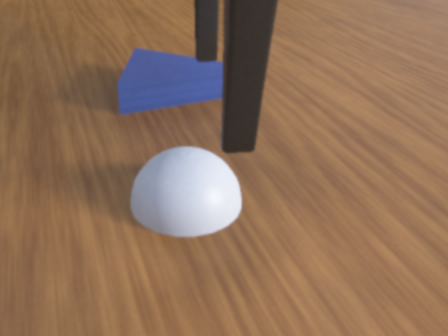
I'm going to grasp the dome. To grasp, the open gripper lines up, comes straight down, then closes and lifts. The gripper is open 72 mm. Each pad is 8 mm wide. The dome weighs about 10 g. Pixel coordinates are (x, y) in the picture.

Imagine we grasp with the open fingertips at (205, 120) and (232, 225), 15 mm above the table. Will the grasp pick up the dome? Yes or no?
No
